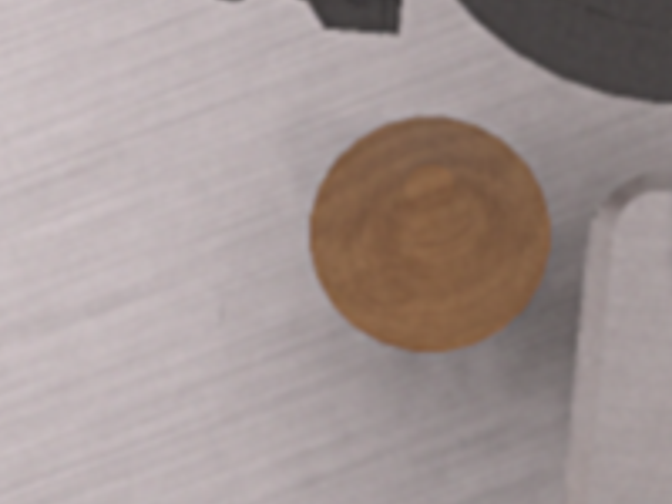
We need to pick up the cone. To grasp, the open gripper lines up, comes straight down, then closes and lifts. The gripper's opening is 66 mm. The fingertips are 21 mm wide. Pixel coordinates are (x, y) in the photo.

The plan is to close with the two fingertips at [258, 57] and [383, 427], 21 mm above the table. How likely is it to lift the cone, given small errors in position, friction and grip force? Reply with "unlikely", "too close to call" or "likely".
unlikely
